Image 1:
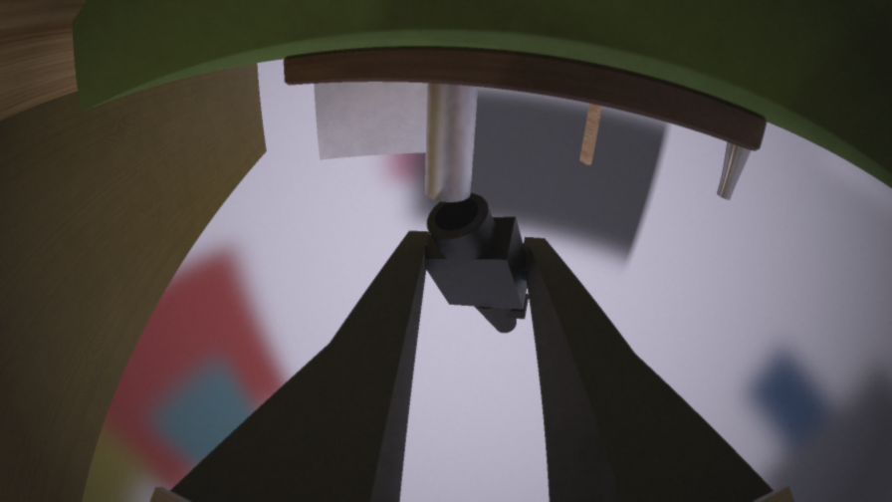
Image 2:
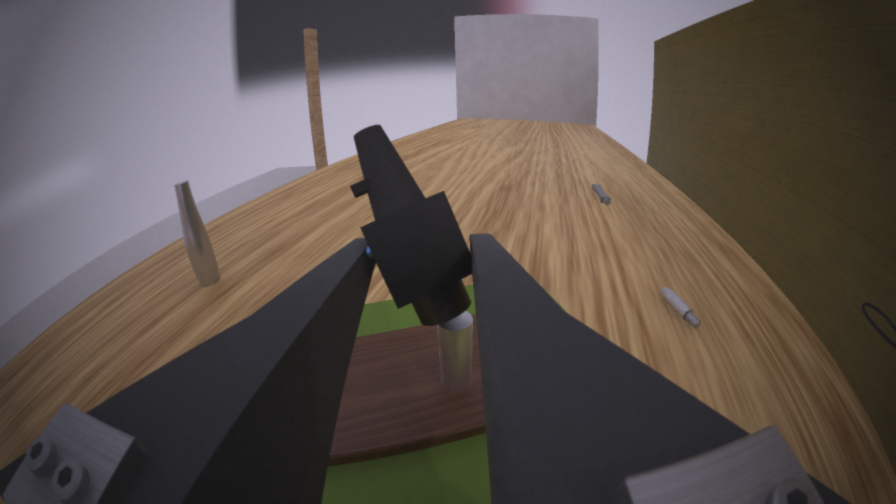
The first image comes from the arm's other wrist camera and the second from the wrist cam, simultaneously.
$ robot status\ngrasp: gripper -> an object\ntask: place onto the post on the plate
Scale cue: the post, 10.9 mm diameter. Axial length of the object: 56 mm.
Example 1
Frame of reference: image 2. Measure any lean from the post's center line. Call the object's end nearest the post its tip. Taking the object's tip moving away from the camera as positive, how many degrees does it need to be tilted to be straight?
17°
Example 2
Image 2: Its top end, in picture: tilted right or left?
left
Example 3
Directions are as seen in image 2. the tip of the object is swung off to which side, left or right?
right
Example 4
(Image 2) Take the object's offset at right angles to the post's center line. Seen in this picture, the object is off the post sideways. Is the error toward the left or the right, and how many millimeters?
Toward the left, 2.4 mm
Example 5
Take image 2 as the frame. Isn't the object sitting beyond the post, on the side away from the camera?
No
